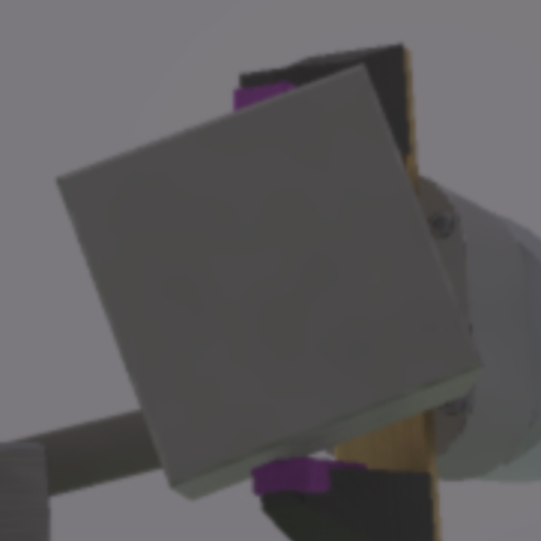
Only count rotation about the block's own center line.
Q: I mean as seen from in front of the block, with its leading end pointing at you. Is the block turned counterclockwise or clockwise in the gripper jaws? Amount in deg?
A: counterclockwise, 18 deg
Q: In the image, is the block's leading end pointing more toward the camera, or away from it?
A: toward
